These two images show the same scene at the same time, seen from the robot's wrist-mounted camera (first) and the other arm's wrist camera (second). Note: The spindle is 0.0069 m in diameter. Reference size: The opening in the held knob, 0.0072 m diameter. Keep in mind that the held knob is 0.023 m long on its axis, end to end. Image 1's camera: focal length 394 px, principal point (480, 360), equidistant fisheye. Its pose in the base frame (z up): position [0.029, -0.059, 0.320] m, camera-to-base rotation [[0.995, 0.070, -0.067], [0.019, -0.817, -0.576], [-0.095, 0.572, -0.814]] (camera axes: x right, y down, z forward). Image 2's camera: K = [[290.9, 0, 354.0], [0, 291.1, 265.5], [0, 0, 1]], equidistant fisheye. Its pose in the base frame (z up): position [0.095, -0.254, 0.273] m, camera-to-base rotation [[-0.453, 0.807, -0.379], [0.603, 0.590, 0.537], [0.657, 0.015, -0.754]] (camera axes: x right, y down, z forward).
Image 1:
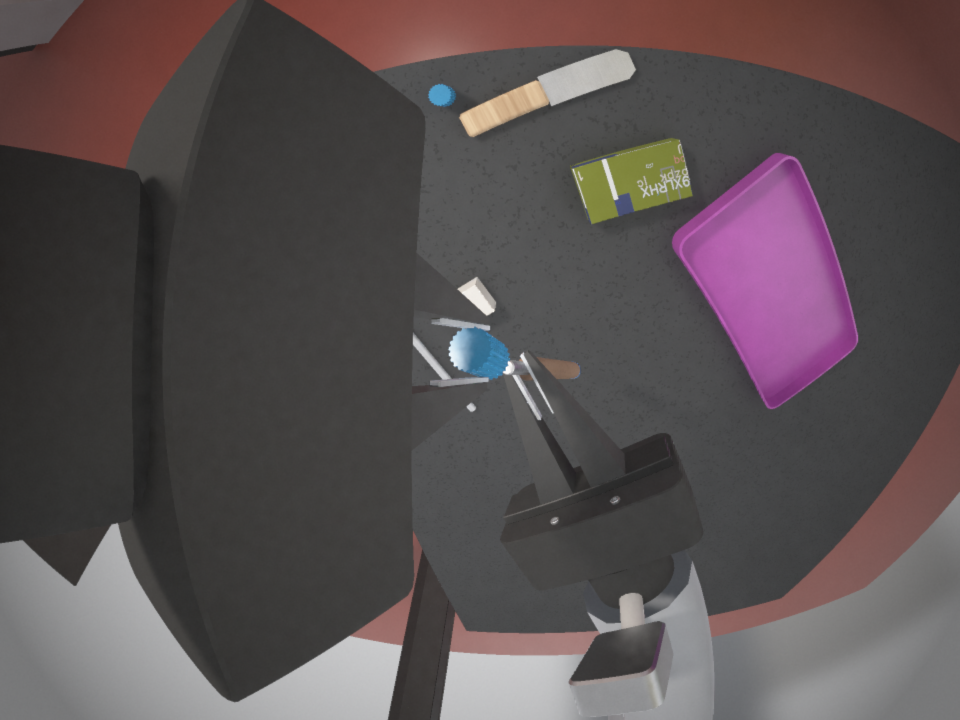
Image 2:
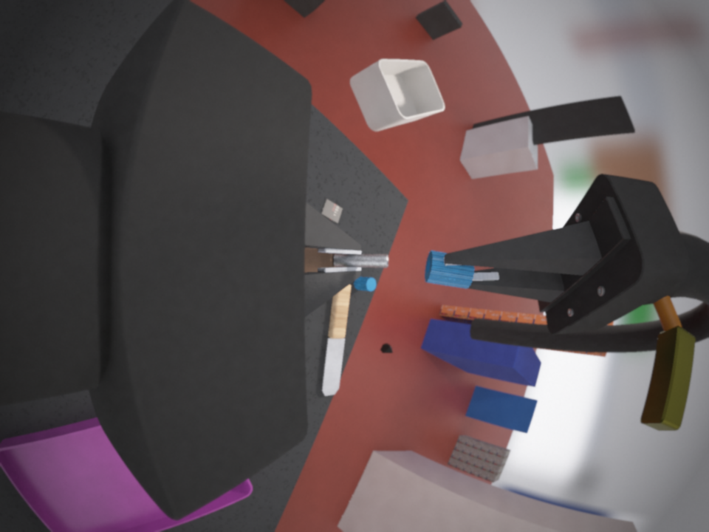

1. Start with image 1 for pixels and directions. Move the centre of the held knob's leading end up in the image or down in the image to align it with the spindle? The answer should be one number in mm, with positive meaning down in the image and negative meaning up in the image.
3.0
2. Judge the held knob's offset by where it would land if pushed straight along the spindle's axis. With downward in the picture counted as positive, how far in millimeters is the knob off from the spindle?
-3.0 mm
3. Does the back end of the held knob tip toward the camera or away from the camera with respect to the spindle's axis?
Toward
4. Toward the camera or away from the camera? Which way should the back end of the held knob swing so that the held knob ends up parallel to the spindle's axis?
Away
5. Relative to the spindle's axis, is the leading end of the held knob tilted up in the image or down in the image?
Down
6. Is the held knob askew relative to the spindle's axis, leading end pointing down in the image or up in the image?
Down
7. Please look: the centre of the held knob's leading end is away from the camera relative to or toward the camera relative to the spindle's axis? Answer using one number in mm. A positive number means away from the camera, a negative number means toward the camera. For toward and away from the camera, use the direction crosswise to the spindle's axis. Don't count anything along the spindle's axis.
-1.1
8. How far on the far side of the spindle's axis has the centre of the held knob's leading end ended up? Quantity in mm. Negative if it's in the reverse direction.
-1.1
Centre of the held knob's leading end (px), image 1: (490, 359)
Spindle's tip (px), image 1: (507, 367)
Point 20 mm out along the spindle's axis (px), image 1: (488, 366)
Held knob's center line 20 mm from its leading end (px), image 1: (472, 350)
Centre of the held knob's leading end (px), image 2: (428, 266)
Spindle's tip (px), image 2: (388, 261)
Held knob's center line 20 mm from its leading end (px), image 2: (464, 272)
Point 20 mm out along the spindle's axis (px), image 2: (427, 261)
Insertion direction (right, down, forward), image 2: [-0.99, -0.02, 0.13]
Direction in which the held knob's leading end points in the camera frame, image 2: [-0.99, -0.16, 0.05]
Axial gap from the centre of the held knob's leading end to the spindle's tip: 21.0 mm
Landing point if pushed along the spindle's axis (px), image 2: (388, 265)
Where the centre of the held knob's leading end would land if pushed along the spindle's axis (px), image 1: (509, 361)
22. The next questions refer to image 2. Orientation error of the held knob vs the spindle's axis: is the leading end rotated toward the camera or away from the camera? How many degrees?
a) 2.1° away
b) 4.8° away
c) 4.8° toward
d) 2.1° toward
c
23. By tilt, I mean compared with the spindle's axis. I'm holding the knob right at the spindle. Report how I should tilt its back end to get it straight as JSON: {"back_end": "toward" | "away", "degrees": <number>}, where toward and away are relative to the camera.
{"back_end": "toward", "degrees": 4.8}
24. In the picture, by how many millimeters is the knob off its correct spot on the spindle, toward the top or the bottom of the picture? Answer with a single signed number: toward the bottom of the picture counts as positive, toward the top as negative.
+2.4 mm
